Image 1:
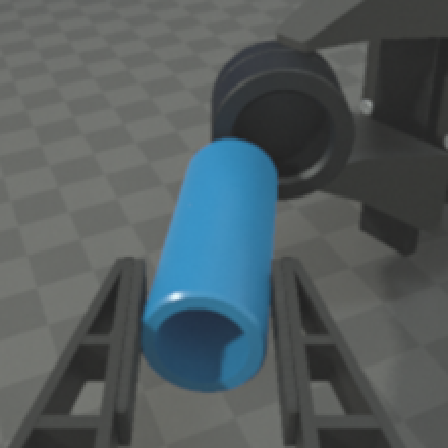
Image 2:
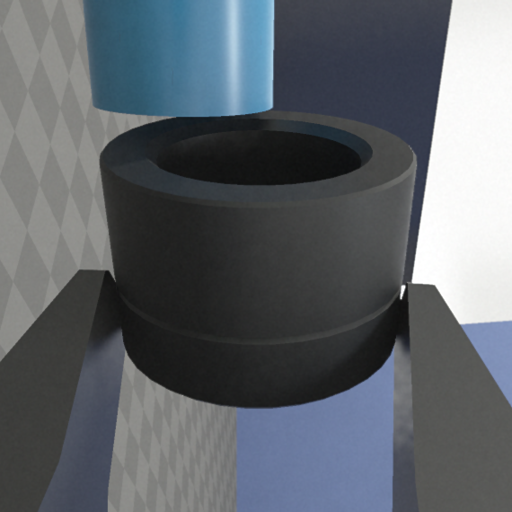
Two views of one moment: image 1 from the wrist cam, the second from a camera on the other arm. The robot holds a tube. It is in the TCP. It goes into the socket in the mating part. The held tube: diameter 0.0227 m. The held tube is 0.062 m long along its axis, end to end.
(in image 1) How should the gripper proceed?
Swing the tube's tail end 6° right, pivoting on its tip. Move the tube 14 mm right and 9 mm toward the camera. Then guide it straight in.
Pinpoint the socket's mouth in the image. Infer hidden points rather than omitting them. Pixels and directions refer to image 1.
(283, 138)
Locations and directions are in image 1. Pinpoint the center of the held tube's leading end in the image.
(231, 180)
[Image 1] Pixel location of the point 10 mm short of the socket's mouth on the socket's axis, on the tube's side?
(286, 156)
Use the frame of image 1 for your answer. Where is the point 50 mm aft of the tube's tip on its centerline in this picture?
(209, 304)
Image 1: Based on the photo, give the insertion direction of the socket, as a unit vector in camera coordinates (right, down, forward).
[0.00, -0.47, 0.88]
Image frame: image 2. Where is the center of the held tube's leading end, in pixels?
(184, 104)
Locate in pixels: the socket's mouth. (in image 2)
(259, 147)
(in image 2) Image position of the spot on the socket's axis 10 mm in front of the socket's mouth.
(258, 52)
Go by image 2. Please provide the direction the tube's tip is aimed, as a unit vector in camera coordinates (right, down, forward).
[-0.03, 0.91, 0.42]
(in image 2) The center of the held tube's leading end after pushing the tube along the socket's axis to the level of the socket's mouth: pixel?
(185, 117)
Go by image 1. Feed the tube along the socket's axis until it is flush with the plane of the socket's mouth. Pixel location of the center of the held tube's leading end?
(231, 177)
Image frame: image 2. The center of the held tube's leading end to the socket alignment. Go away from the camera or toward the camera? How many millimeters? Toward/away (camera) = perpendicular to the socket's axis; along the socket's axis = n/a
toward, 14 mm
